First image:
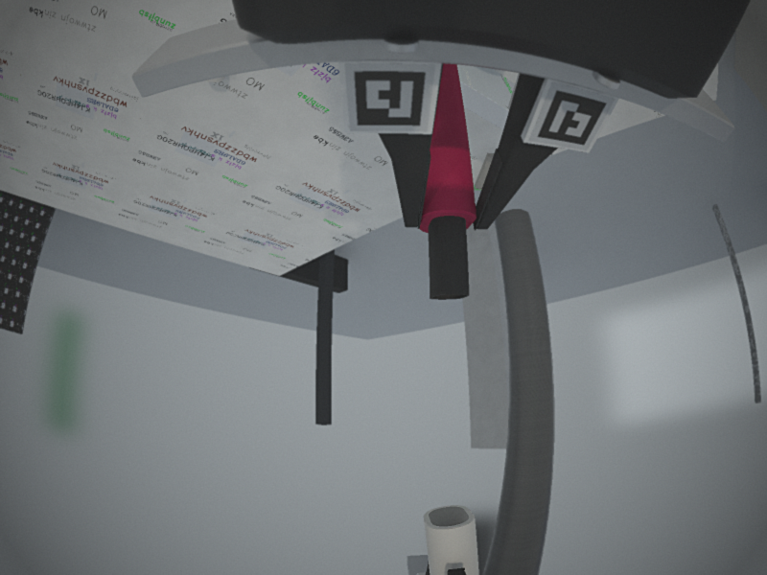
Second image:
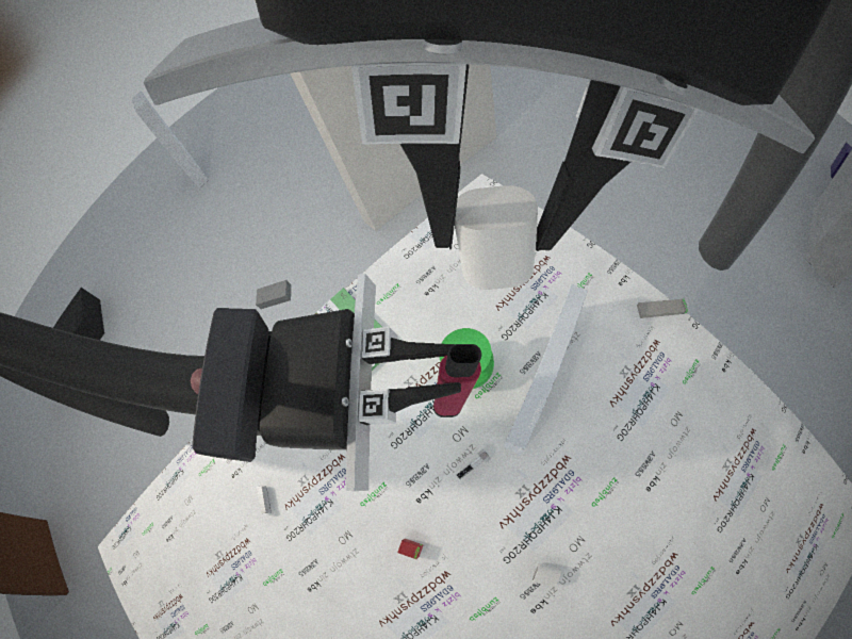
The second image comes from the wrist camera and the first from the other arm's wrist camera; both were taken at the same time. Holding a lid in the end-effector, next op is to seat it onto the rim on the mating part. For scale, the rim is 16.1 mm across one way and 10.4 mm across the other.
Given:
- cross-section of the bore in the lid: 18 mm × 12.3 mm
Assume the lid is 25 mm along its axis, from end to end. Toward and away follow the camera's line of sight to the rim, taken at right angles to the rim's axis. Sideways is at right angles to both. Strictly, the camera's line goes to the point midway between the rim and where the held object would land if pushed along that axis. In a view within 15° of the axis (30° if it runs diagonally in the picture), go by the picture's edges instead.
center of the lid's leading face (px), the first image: (448, 515)
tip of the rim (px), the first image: (448, 297)
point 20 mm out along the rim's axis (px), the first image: (449, 365)
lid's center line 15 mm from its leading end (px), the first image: (451, 552)
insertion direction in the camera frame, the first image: [0.00, -0.99, 0.13]
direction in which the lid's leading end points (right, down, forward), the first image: [-0.11, -0.94, 0.31]
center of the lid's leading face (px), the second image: (498, 267)
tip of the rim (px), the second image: (464, 354)
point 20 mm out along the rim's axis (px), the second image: (470, 338)
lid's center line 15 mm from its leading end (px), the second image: (496, 233)
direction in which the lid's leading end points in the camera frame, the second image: [0.19, 0.51, 0.84]
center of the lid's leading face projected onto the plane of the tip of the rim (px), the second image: (470, 350)
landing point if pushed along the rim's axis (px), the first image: (453, 298)

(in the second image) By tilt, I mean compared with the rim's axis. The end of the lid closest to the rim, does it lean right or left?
It leans right.

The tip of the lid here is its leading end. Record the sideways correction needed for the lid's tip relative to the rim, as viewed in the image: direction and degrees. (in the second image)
Left, 13°

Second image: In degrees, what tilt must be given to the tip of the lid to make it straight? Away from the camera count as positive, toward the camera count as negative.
+2°

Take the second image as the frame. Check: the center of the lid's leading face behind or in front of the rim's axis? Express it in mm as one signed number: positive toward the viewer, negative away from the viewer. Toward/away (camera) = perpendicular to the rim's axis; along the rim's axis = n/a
-3

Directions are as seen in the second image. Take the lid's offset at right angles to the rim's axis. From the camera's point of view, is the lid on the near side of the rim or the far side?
The far side.

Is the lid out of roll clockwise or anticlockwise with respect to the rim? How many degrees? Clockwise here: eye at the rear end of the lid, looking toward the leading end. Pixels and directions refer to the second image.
0°

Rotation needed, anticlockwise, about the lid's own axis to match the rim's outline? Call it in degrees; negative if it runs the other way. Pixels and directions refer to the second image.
0

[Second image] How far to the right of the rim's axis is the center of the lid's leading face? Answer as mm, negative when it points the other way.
+2

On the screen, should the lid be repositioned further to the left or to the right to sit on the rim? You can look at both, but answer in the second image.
It should be repositioned further to the left.
